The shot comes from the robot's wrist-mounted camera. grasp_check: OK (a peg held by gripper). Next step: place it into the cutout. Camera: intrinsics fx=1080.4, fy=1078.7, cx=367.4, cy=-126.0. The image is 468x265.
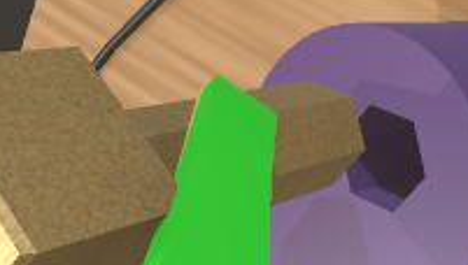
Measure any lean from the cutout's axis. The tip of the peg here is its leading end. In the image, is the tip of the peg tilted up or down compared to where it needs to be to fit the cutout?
up

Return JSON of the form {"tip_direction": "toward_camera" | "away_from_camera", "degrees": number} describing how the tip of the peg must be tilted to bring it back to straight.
{"tip_direction": "toward_camera", "degrees": 7}

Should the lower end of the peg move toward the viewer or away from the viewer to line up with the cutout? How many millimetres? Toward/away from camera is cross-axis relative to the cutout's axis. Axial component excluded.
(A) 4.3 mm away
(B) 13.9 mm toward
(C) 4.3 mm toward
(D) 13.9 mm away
C

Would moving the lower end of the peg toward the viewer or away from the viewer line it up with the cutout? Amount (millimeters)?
toward, 4.3 mm
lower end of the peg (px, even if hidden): (323, 131)
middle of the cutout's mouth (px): (381, 157)
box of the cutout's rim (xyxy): [341, 106, 424, 210]
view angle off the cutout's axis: 35°
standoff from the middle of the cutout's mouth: 10.6 mm
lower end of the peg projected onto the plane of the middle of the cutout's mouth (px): (357, 126)
